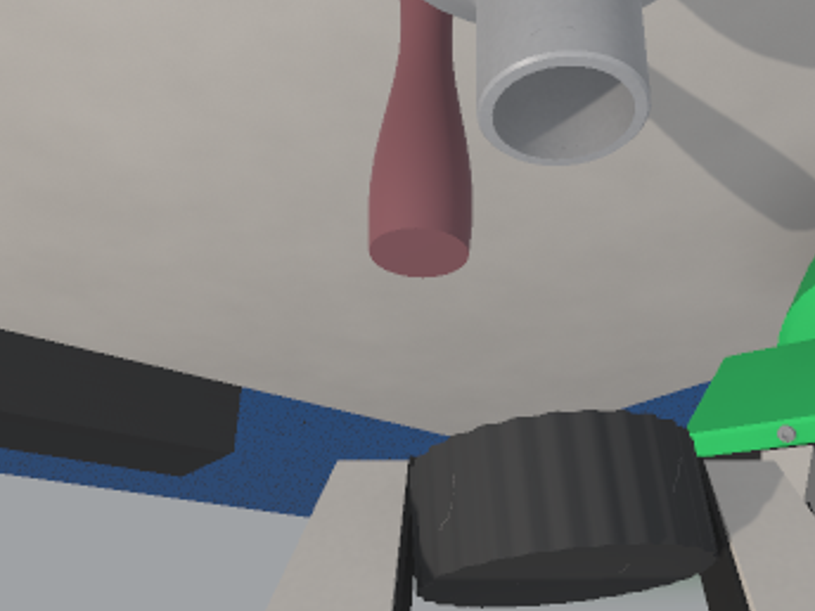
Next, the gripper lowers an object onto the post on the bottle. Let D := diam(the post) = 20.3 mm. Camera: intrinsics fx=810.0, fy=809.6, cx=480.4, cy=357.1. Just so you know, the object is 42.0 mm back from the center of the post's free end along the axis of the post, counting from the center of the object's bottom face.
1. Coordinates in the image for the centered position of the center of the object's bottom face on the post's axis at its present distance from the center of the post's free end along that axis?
[579, 466]
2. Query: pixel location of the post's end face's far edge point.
[564, 165]
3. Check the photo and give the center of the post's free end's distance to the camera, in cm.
10.0 cm
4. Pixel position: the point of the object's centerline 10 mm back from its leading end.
[564, 568]
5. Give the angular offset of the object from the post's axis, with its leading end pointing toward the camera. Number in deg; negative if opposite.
-3
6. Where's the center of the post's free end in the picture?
[563, 116]
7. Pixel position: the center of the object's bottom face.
[550, 463]
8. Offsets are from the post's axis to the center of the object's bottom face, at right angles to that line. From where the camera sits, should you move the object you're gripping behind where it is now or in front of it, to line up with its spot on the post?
Behind
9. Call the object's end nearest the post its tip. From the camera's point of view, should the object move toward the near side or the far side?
Toward the far side.
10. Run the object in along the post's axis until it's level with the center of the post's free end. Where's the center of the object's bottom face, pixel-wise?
[538, 111]
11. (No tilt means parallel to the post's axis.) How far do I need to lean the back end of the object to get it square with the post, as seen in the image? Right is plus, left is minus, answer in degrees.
-6°
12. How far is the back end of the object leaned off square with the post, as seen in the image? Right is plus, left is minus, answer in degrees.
6°
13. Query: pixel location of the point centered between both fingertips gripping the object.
[553, 485]
